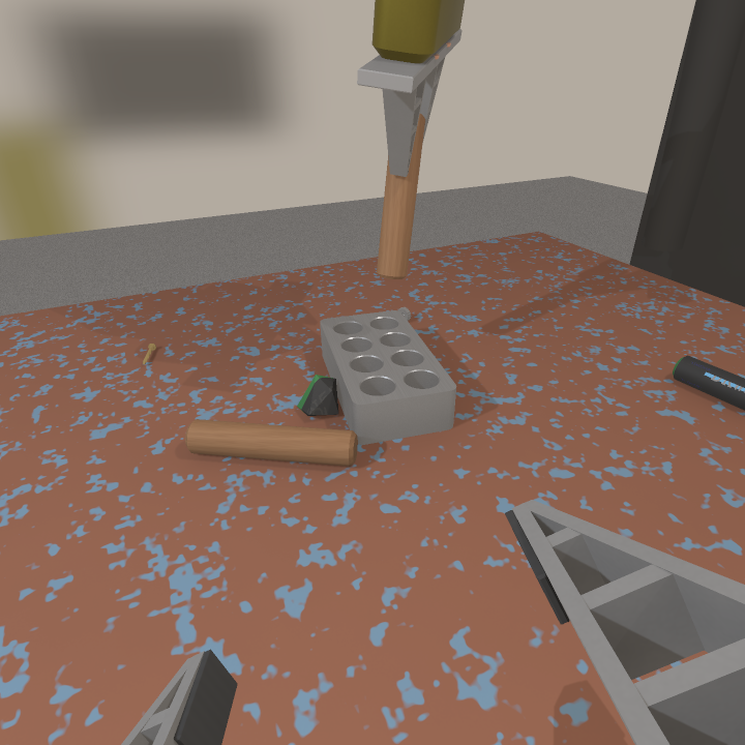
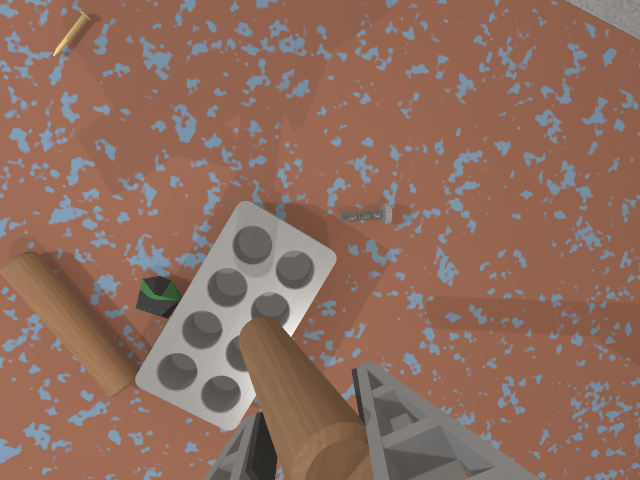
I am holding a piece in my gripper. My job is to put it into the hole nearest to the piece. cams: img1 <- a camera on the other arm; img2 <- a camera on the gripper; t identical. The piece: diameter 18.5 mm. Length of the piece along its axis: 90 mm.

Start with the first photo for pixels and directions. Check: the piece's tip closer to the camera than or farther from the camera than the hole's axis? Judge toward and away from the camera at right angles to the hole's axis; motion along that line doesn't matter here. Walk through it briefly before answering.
The first photo: tip at (391, 277), hole at (395, 339)
The second photo: tip at (261, 337), hole at (270, 311)
Let g be the gap along the axis, d the offset away from the first photo's camera, and s the offset to the right in the first photo
s ≈ -2.8 mm
In the first photo it looks 37.7 mm out along the axis: 0.89 g + 0.46 d = 37.7
In the second photo it looks 10.7 mm out along the axis: 0.27 g - 0.72 d + 0.64 s = 10.7
Solving: g = 43.0 mm, d = -1.2 mm
Final answer: closer
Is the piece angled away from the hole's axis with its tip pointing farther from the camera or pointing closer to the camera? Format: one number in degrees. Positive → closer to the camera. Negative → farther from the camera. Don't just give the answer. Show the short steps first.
If it were straight, the piece would be seen about 70° from end-on
It's seen about 81° from end-on
Its rear end leans 81 - 70 = 11° farther from the camera, so its tip points closer to the camera
Final answer: +11
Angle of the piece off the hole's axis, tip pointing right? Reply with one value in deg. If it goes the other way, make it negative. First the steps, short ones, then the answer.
Tip at (391, 277)
50 mm back along its center line: (400, 190)
If it were straight, that would be at (391, 191)
The difference has a component of 9.2 px right
At about 1.77 px/mm, that's 9.2 / 1.77 = 5.2 mm
Its rear end leans asin(5.2 / 50) = 6° that way, so its tip points left
Final answer: -6
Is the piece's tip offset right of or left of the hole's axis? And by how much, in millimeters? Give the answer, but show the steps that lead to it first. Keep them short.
Tip at (391, 277), hole at (395, 339)
Gap along the axis ≈ 42.8 mm
Pushed straight in, it lands at (390, 339)
Its miss has a component of 4.2 px left
Scale that way ≈ 1.53 px/mm
Offset = 4.2 / 1.53 = 2.7 mm
Final answer: left, 2.7 mm
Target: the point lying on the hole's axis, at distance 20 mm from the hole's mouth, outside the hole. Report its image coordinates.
(395, 311)
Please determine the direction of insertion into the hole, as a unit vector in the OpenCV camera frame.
[0.01, 0.86, 0.51]
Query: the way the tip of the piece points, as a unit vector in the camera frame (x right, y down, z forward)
[-0.10, 0.94, 0.34]
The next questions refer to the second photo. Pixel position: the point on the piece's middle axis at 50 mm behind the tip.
(289, 387)
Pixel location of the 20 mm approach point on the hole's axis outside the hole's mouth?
(269, 323)
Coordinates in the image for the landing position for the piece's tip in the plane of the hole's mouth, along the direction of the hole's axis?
(265, 309)
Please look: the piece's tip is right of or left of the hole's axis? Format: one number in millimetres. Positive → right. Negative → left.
-2.8
